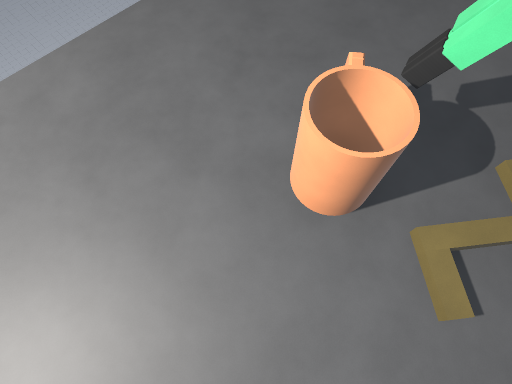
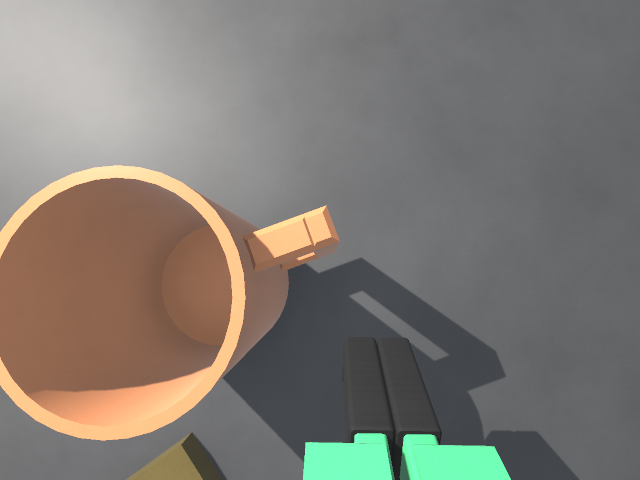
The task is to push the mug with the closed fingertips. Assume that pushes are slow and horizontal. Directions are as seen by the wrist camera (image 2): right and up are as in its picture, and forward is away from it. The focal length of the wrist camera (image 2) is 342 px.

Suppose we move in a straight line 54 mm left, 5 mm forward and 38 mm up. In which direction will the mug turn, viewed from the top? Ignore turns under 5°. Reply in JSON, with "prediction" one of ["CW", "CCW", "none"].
{"prediction": "CCW"}

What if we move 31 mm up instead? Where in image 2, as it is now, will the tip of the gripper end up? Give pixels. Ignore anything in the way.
[376, 265]

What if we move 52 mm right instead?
[530, 359]

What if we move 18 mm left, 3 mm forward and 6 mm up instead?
[320, 337]

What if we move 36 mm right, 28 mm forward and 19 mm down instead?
[449, 381]

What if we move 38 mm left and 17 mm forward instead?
[268, 343]

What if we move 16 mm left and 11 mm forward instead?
[326, 348]

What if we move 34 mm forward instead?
[362, 331]

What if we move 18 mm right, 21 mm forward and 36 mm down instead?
[412, 430]
